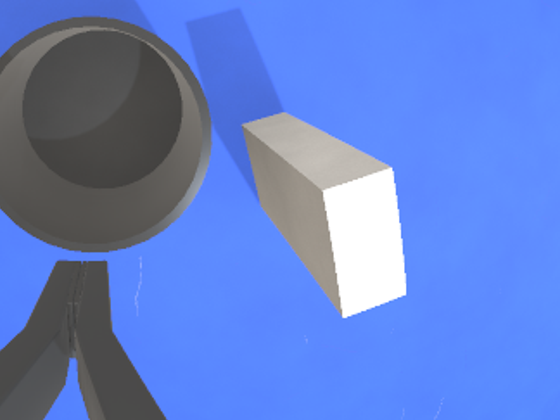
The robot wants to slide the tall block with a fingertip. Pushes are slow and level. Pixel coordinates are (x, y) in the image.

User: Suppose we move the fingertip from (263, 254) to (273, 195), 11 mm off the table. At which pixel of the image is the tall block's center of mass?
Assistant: (309, 192)

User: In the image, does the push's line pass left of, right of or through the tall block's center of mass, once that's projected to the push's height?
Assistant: Through it

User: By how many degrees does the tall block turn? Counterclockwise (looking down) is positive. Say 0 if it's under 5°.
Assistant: 0
